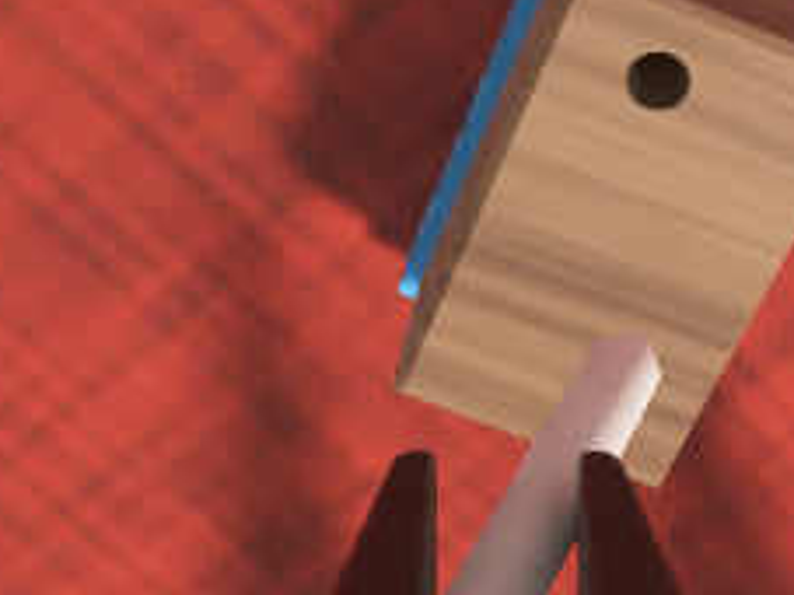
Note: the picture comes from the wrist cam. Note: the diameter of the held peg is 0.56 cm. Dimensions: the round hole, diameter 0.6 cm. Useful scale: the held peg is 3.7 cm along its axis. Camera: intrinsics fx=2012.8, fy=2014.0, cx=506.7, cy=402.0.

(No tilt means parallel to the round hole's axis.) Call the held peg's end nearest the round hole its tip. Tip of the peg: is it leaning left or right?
Right.

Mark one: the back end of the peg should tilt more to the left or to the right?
right

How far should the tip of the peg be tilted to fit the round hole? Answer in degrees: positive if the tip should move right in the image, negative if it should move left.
-14°
